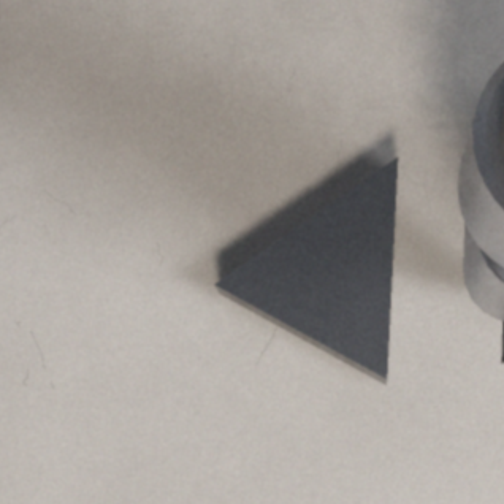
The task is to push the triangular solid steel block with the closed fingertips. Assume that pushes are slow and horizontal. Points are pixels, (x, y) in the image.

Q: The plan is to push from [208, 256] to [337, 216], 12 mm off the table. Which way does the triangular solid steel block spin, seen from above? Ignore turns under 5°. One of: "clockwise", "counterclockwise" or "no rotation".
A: clockwise
